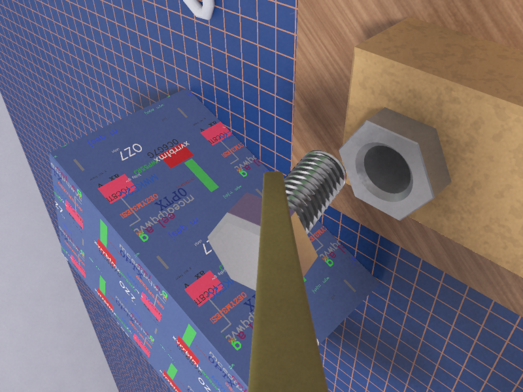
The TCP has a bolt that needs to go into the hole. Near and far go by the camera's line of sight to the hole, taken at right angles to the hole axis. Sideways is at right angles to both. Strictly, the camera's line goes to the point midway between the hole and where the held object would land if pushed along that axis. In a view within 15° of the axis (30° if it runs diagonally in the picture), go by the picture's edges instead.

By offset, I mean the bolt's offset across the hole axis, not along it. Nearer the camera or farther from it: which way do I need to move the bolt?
Nearer the camera.
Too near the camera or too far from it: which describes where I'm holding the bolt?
Too far from it.
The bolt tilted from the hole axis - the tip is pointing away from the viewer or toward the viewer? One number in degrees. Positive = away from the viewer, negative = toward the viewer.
7
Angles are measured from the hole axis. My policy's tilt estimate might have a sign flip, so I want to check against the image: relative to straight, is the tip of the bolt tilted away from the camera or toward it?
The tip is tilted away from the camera.
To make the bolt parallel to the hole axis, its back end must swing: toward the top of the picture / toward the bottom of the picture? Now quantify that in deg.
up, 10°
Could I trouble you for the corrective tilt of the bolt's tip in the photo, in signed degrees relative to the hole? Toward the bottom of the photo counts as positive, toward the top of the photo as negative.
+10°
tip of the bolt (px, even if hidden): (324, 170)
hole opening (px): (383, 172)
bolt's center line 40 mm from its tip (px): (257, 250)
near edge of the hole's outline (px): (399, 161)
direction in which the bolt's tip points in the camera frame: [0.52, -0.56, 0.65]
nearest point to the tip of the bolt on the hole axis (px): (359, 192)
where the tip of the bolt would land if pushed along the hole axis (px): (348, 152)
